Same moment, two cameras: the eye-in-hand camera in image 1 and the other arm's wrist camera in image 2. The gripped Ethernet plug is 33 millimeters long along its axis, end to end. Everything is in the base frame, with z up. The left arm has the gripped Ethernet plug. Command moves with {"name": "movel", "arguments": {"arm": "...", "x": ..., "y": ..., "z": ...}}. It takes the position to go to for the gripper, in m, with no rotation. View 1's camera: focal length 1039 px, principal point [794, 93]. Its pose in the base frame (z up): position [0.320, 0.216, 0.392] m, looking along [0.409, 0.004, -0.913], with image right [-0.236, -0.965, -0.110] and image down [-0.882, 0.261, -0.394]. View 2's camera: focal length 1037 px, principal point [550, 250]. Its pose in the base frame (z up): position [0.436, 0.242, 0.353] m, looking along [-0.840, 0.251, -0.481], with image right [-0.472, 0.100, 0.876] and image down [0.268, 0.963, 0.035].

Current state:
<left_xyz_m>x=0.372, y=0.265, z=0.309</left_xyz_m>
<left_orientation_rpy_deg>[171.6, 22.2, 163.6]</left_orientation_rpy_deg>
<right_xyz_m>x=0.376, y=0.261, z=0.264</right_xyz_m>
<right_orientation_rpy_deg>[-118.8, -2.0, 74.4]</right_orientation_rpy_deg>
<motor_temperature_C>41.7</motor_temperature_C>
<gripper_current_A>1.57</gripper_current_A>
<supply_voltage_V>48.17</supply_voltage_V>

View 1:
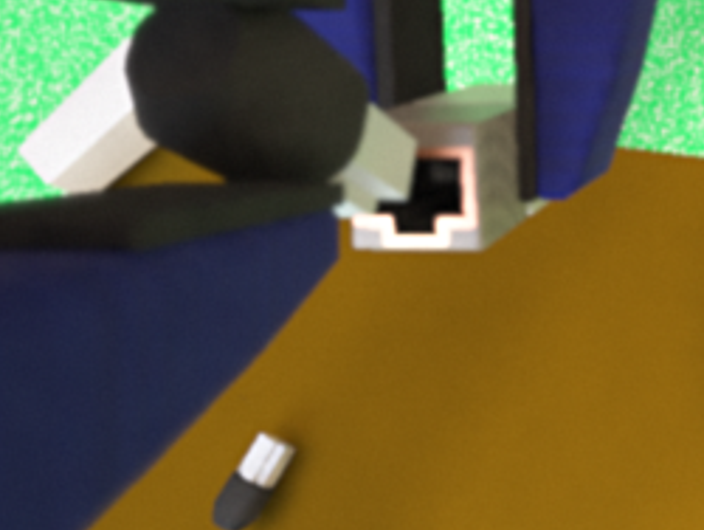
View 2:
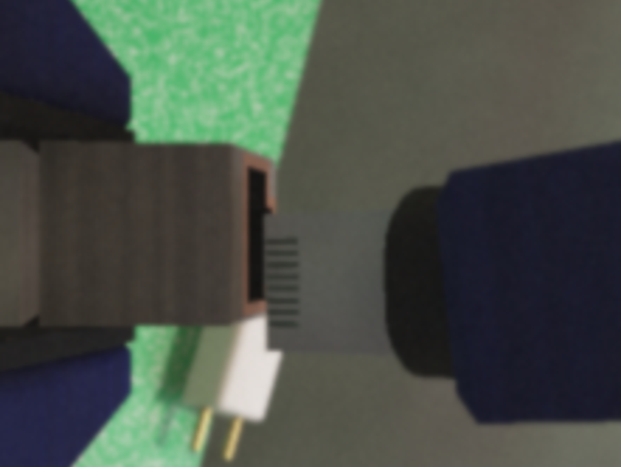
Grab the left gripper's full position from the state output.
x=0.372, y=0.265, z=0.309

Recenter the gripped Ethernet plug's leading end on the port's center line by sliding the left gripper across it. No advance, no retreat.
{"name": "movel", "arguments": {"arm": "left", "x": 0.369, "y": 0.262, "z": 0.307}}
